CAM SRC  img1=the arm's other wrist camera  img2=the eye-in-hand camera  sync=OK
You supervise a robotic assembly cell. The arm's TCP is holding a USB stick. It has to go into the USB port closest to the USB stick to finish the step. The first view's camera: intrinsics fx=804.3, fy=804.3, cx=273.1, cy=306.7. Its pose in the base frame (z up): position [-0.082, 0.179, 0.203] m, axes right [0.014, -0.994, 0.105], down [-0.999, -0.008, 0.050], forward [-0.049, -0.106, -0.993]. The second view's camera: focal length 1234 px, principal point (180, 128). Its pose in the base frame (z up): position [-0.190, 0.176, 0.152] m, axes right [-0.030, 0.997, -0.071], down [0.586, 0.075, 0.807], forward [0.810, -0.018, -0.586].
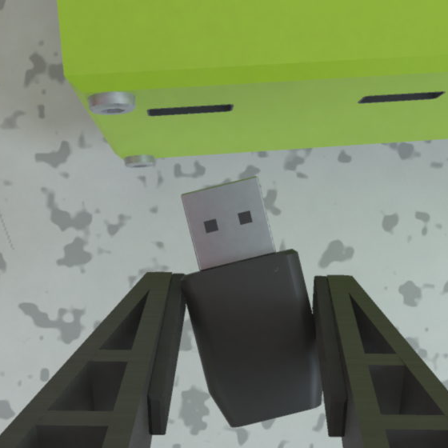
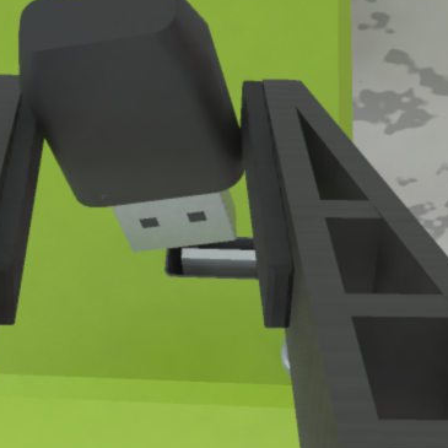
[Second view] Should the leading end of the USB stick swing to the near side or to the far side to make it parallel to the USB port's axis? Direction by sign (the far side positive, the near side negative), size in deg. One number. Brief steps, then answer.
If it were straight, the USB stick would be seen about 32° from end-on
It's seen about 35° from end-on
Its tail end leans 35 - 32 = 3° to the far side, so its leading end points to the near side
Final answer: 3
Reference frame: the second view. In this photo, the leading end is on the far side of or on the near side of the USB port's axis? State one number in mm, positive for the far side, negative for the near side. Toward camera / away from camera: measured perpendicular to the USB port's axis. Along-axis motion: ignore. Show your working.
The second view: leading end at (184, 230), USB port at (220, 257)
The first view: leading end at (219, 185), USB port at (190, 110)
Let g be the gap along the axis, d the offset away from the second view's camera, and s the offset to the right in the second view
s ≈ -3.9 mm
In the second view it looks 3.3 mm out along the axis: 0.5 g + 0.86 d + 0.02 s = 3.3
In the first view it looks 11.5 mm out along the axis: 0.98 g + 0.19 d + 0.02 s = 11.5
Solving: g = 12.5 mm, d = -3.3 mm
Final answer: -3.3
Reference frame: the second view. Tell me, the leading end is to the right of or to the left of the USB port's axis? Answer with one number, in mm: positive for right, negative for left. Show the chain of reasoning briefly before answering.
Leading end at (184, 230), USB port at (220, 257)
Gap along the axis ≈ 12.4 mm
Pushed straight in, it lands at (190, 284)
Its miss has a component of 31.8 px left
Scale that way ≈ 8.2 px/mm
Offset = 31.8 / 8.2 = 3.9 mm
Final answer: -3.9
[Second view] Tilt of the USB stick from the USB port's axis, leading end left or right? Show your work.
Leading end at (184, 230)
30 mm back along its center line: (114, 60)
If it were straight, that would be at (165, 62)
The difference has a component of 50.1 px left
At about 10.64 px/mm, that's 50.1 / 10.64 = 4.7 mm
Its tail end leans asin(4.7 / 30) = 9° that way, so its leading end points right
Final answer: right
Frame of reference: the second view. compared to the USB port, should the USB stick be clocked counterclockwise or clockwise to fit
clockwise
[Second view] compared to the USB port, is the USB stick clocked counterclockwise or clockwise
counterclockwise
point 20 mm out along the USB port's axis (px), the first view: (201, 238)
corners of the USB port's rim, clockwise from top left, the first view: (148, 109), (232, 104), (230, 110), (150, 115)
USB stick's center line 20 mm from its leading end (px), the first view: (250, 312)
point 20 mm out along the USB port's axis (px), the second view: (213, 164)
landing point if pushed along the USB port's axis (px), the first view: (212, 103)
